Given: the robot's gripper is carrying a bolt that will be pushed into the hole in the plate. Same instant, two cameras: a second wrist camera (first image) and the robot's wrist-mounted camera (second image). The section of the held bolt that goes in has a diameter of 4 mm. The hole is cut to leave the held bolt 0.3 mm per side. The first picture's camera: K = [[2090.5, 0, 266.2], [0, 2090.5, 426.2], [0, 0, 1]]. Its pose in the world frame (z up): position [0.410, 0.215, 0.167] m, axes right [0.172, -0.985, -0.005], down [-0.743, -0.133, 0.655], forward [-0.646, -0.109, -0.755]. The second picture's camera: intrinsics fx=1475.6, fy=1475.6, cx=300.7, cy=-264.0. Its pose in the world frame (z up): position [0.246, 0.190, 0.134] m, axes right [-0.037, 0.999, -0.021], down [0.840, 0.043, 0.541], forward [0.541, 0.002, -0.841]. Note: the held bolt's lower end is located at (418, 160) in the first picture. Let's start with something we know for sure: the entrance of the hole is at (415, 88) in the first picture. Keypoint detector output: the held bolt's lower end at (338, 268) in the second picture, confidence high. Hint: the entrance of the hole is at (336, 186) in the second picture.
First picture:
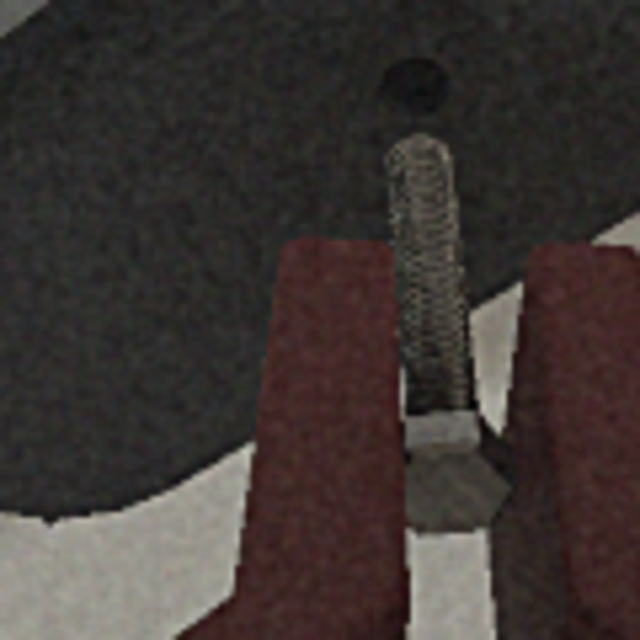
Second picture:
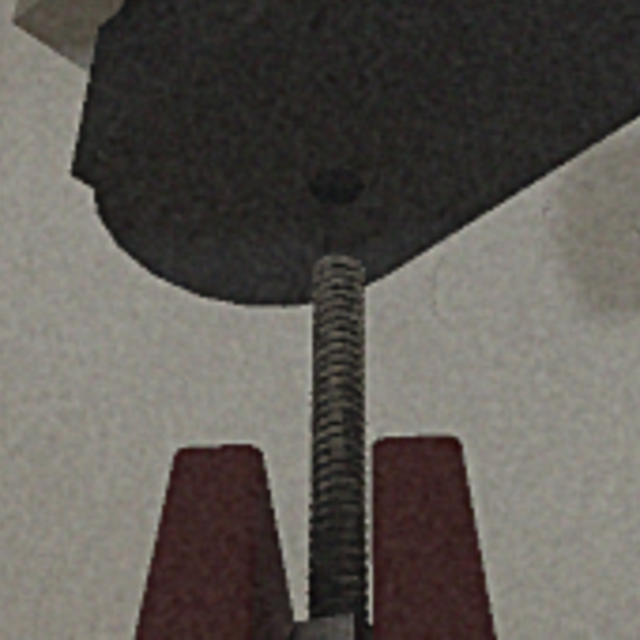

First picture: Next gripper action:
It's lined up and straight, so guide it straight in.
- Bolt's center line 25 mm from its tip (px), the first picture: (443, 430)
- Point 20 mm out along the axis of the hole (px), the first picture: (432, 277)
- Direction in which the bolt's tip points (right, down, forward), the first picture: [0.00, -0.65, 0.76]
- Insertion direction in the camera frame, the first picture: [0.01, -0.66, 0.76]
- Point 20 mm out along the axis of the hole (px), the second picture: (336, 413)
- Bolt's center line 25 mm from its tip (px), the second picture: (338, 605)
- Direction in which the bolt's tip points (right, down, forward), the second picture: [0.02, -0.54, 0.84]
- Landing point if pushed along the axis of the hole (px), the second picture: (338, 185)
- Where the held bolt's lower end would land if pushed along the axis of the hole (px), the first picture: (412, 89)
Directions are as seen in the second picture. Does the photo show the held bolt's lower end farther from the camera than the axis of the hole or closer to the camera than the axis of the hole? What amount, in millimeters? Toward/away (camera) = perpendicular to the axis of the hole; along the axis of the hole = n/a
Closer, 0.1 mm
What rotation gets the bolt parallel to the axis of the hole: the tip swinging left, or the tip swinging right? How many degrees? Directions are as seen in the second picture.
0°
